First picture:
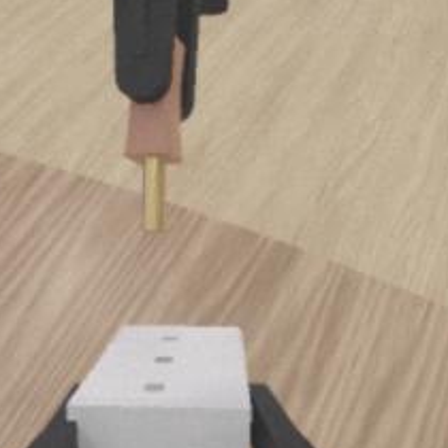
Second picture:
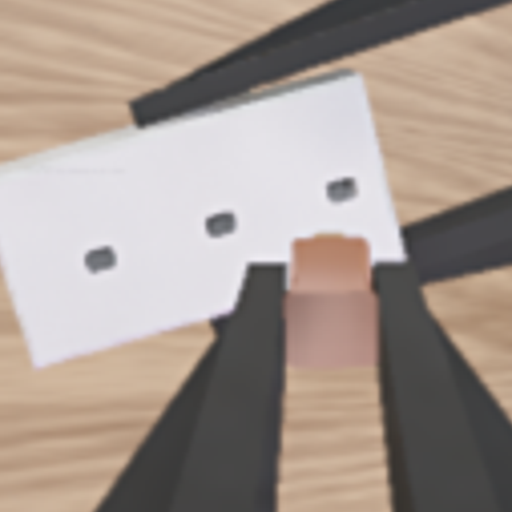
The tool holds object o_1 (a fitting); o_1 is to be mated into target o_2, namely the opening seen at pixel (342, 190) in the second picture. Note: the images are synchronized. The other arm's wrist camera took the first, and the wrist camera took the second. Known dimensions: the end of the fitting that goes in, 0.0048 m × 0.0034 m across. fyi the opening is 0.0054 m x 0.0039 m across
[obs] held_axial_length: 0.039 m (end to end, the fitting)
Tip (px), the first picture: [153, 231]
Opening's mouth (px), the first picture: [154, 387]
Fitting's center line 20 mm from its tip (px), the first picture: [154, 130]
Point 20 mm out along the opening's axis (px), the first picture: [153, 281]
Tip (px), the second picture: [329, 242]
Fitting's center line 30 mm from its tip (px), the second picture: [330, 306]
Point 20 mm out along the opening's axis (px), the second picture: [365, 213]
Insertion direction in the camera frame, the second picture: [-0.19, -0.26, 0.95]
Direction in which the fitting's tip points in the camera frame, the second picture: [-0.03, -0.30, 0.95]
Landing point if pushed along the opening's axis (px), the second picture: [301, 206]
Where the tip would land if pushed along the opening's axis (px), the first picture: [154, 376]
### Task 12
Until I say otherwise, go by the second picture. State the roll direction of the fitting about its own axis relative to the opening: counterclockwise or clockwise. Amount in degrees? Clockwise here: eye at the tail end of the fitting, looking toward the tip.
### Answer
Can't tell exactly from this view: probably between 32.0° clockwise and 1.0° counterclockwise. I'd look again from closer, or from another side.
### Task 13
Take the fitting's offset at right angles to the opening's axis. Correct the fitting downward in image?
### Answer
No
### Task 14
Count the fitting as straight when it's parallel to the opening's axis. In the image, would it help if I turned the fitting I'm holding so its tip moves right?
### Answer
No
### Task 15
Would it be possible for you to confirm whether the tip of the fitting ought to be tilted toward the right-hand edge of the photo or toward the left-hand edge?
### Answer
It ought to be tilted toward the left-hand edge.
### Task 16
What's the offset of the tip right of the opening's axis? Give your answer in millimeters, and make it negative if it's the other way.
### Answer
-7
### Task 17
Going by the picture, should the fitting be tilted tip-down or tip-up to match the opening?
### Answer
tip-down
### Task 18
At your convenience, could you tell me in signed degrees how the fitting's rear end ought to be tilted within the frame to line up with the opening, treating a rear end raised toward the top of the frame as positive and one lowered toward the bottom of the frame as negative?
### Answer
+2.2°
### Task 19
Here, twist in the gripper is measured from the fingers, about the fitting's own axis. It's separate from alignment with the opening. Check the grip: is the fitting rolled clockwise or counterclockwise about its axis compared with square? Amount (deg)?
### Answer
Hard to tell from this view: somewhere between 28.0° clockwise and 5.0° counterclockwise. A closer look or another angle would help.
